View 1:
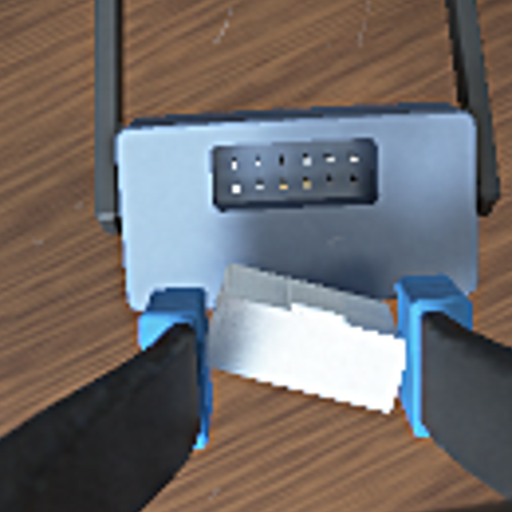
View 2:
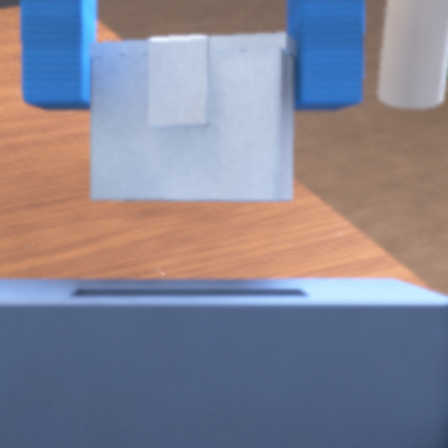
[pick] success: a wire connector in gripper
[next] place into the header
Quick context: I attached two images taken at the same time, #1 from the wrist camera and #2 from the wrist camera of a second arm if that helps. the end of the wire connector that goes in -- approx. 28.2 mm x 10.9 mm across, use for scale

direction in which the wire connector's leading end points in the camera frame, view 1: [0.04, -0.21, 0.98]
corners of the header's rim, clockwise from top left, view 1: (210, 146), (377, 137), (379, 204), (214, 212)
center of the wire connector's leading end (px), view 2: (191, 201)
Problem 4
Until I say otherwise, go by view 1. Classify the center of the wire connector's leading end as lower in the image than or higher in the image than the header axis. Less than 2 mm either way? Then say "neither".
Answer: lower
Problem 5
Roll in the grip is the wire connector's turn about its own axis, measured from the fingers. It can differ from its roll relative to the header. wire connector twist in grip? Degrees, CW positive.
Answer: +18°
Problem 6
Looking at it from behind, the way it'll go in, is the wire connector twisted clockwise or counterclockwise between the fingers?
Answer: clockwise
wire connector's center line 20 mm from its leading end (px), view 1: (304, 348)
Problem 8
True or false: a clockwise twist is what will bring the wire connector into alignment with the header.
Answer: False
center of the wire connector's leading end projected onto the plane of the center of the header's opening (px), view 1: (298, 296)
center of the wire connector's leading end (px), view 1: (300, 313)
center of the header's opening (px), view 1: (295, 175)
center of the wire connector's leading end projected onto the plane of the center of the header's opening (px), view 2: (191, 279)
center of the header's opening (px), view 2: (189, 292)
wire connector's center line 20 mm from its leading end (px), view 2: (192, 63)
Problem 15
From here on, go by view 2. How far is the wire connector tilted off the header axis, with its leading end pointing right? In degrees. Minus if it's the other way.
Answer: 0
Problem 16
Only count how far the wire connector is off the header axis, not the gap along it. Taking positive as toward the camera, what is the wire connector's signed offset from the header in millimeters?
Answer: -21.7 mm
